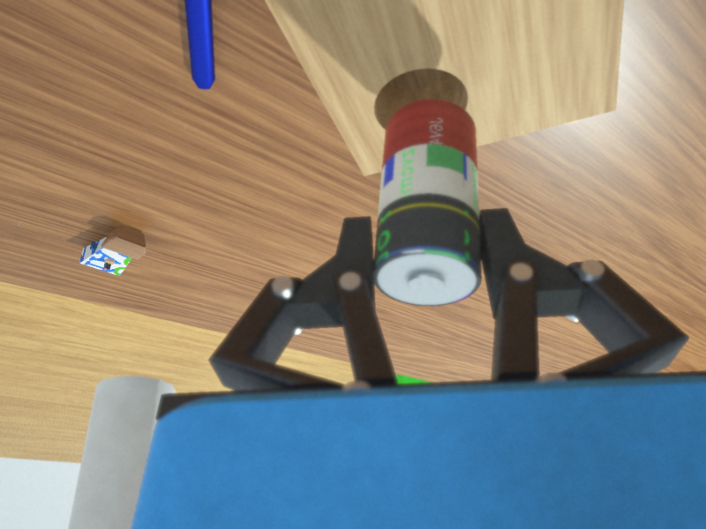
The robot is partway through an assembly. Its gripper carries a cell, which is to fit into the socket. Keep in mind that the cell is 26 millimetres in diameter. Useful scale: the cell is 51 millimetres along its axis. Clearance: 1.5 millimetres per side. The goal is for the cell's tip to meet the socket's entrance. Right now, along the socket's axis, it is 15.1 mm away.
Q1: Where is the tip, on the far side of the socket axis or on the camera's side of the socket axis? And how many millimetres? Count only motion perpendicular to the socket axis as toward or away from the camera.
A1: 4 mm to the camera's side

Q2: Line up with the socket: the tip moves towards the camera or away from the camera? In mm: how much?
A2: 4 mm away

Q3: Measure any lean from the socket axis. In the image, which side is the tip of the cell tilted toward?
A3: Right

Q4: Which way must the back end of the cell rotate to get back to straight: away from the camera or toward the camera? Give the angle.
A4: Away from the camera, 5°

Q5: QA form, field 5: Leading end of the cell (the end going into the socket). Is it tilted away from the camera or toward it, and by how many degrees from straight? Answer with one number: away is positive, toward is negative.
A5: 5°
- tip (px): (430, 133)
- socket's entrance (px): (420, 106)
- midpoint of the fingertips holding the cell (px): (424, 227)
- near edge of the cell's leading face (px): (425, 98)
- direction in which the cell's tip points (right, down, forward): [0.09, -0.84, 0.54]
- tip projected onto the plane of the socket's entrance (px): (424, 96)
